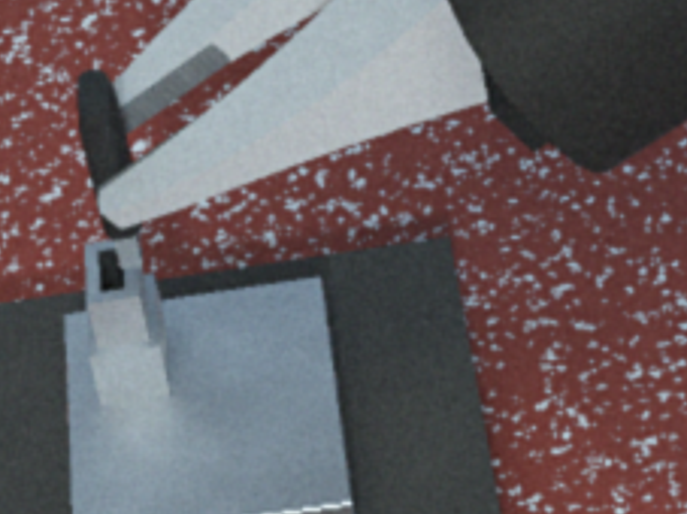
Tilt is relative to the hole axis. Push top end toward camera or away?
away

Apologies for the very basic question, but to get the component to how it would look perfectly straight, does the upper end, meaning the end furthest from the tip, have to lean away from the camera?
Yes

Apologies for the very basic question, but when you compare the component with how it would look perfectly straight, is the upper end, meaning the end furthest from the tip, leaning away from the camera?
No

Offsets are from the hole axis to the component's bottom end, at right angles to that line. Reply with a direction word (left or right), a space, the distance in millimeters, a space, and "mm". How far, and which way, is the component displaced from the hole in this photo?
right 4.9 mm

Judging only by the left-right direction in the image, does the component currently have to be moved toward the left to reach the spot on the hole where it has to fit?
Yes
